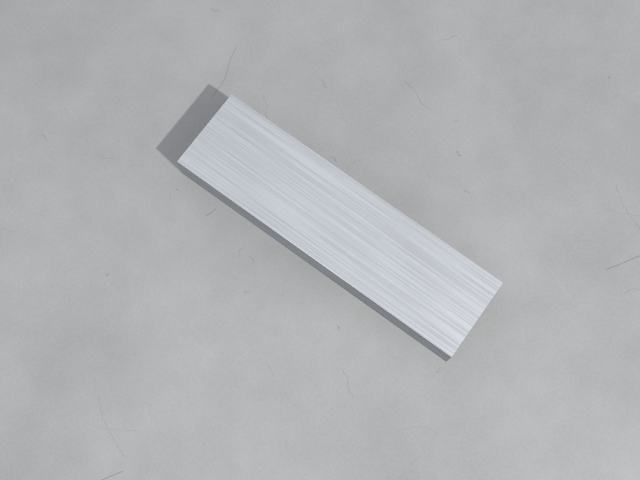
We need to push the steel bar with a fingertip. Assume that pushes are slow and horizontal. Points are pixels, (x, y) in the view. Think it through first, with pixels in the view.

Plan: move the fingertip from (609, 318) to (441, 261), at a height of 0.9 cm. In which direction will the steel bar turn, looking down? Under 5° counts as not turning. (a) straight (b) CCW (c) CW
Center of mass: (337, 226)
The line of the push goes through the center of mass.
That leaves almost no lever to turn it.
Answer: a
